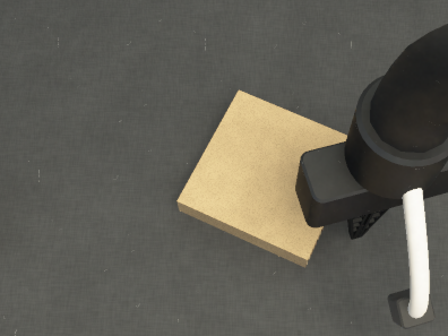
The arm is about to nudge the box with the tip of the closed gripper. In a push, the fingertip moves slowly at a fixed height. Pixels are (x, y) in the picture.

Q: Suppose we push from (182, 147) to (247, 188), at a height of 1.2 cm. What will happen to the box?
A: It slides, and turns counterclockwise by about 15° (seen from above).
